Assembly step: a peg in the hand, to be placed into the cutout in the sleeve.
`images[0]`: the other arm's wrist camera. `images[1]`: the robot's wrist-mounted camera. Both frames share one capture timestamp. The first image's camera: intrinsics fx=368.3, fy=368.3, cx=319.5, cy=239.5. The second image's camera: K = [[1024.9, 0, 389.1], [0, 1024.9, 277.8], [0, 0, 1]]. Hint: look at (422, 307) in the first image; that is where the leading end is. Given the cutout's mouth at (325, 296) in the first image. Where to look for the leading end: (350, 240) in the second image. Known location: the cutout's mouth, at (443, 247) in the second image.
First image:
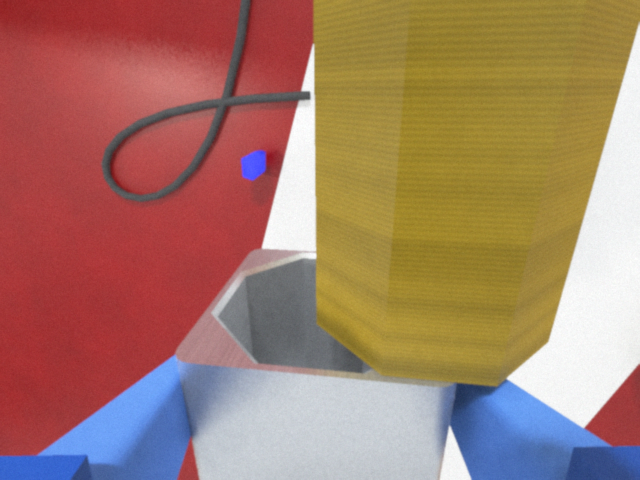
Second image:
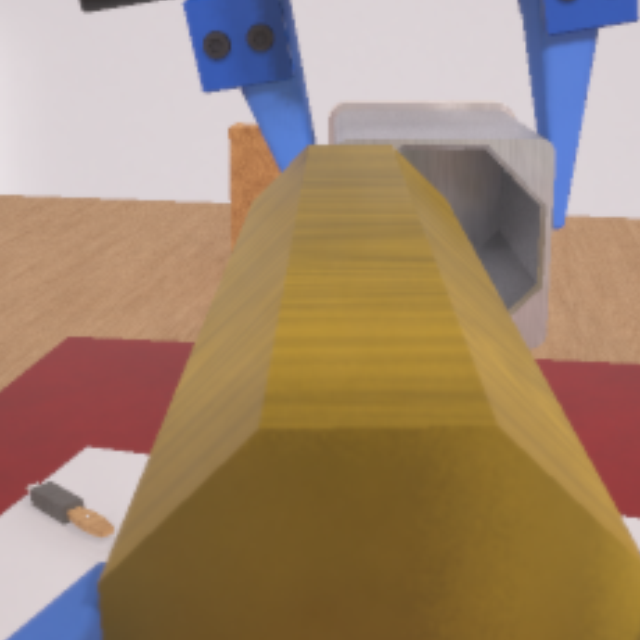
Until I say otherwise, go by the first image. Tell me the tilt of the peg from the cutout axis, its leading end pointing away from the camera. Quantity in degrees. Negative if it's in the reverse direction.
0.0
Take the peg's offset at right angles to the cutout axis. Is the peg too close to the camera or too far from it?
Too close
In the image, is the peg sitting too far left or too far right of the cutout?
Right
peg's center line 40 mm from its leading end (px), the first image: (450, 73)
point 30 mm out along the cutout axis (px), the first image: (325, 141)
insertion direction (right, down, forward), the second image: [-0.05, -0.26, 0.96]
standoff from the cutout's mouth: 0 mm
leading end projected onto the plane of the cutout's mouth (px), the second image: (350, 239)
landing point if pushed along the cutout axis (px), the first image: (422, 307)
